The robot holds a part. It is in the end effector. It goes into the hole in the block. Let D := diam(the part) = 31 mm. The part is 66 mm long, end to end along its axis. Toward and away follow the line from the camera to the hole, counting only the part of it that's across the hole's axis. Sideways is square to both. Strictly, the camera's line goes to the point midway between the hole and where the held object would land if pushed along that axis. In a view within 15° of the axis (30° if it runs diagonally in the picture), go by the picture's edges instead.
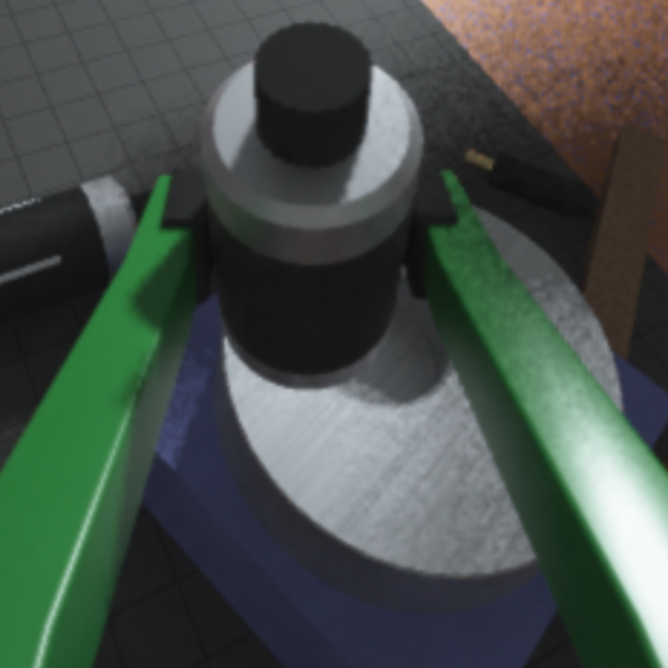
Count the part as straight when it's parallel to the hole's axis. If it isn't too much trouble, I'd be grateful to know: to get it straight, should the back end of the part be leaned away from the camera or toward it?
Away
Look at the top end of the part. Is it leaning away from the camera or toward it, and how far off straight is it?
Toward the camera, 6 degrees
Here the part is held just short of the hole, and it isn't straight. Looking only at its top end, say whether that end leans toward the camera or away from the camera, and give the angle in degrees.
Toward the camera, 6°
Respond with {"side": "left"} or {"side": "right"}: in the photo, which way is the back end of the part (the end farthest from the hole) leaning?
{"side": "left"}
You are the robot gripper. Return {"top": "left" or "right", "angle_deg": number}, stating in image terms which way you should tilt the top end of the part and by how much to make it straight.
{"top": "right", "angle_deg": 6}
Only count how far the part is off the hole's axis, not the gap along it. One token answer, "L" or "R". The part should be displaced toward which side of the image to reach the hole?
R
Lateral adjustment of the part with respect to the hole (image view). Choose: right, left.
Right
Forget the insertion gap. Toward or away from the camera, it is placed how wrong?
Too much toward the camera
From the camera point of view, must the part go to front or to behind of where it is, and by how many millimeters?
To behind, 26 mm
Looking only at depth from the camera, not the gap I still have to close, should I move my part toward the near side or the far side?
Toward the far side.
